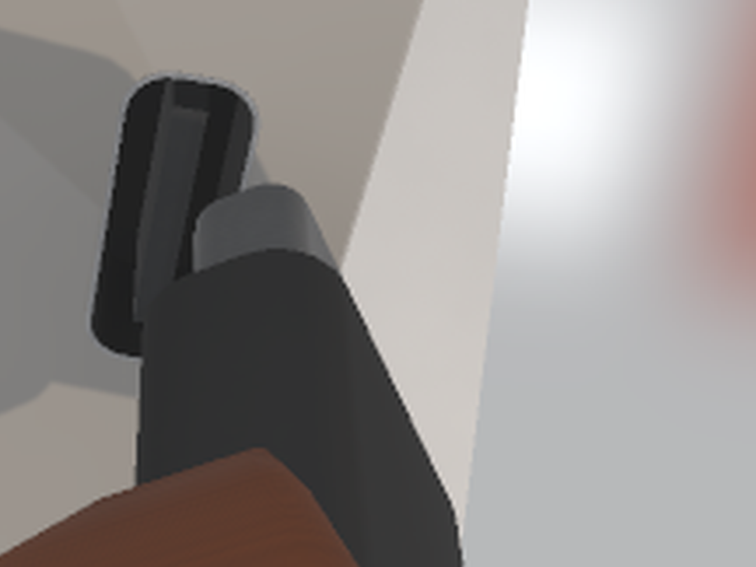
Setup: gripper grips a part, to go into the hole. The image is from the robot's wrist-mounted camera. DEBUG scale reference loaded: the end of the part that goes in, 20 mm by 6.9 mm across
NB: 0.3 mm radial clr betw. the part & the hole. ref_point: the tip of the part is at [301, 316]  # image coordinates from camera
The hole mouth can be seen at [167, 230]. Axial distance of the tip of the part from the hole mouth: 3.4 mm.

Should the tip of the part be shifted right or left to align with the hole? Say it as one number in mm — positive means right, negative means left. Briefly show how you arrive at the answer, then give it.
Tip at [301, 316], hole at [167, 230]
Gap along the axis ≈ 3.4 mm
Pushed straight in, it lands at [299, 282]
Its miss has a component of 130.3 px right
Scale that way ≈ 16.1 px/mm
Offset = 130.3 / 16.1 = 8.1 mm
Final answer: -8.1
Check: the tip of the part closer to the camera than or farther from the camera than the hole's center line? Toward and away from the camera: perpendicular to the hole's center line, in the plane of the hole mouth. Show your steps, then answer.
Tip at [301, 316], hole at [167, 230]
Gap along the axis ≈ 3.4 mm
Pushed straight in, it lands at [299, 282]
Its miss has a component of 55.1 px farther from the camera
Scale that way ≈ 13.2 px/mm
Offset = 55.1 / 13.2 = 4.2 mm
Final answer: farther
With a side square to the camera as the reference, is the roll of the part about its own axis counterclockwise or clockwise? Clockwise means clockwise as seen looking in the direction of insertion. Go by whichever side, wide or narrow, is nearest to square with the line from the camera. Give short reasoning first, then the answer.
Across its tip, its midline runs from [249, 334] to [353, 298]
Square to the camera, that would run from [245, 320] to [357, 312]
So it's rolled about 19° counterclockwise
Final answer: counterclockwise
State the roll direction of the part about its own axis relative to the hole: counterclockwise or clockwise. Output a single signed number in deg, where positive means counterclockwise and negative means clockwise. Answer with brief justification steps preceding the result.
Across its tip, its midline runs from [249, 334] to [353, 298]
Matched to the hole, that would run from [246, 308] to [355, 324]
So it's rolled about 35° counterclockwise
Final answer: +35
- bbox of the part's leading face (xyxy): [181, 169, 407, 442]
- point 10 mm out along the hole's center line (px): [164, 333]
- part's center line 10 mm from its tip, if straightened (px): [308, 426]
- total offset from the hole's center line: 9.1 mm
